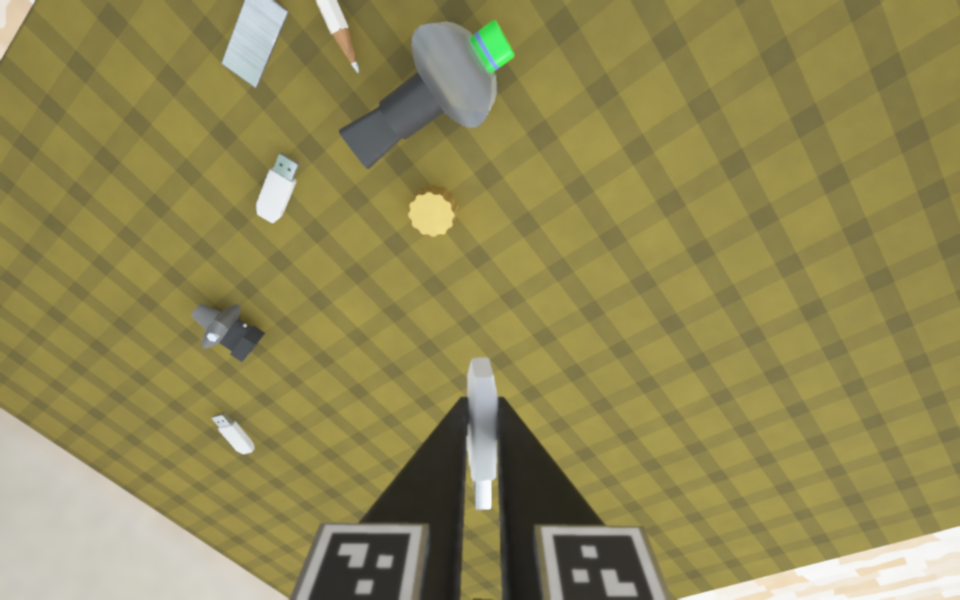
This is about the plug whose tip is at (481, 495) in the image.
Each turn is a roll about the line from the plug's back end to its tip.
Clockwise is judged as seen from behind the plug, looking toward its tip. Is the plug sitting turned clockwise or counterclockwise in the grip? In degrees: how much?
Counterclockwise, 7 degrees
